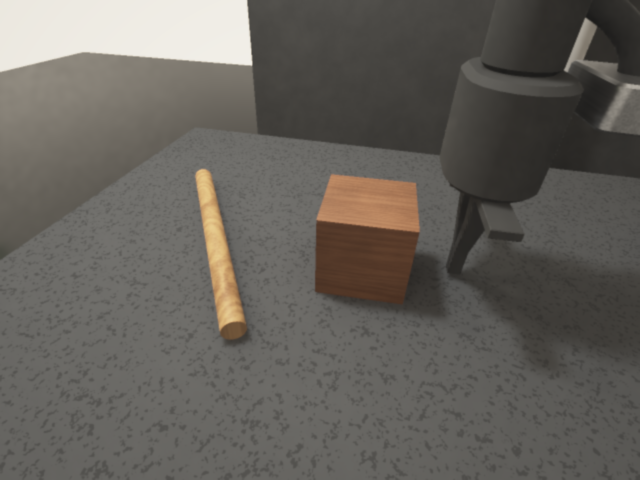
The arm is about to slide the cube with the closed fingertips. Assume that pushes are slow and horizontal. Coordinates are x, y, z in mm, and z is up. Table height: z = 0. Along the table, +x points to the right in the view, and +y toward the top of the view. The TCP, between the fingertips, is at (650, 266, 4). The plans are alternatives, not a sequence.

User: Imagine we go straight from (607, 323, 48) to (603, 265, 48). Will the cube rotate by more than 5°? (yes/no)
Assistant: yes

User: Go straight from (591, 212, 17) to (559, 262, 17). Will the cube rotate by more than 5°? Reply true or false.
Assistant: true

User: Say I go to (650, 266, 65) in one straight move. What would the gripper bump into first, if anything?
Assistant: Nothing

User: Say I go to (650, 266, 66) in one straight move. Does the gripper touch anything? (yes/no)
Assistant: no

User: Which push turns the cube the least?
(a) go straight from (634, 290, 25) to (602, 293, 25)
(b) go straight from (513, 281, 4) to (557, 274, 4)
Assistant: (b)
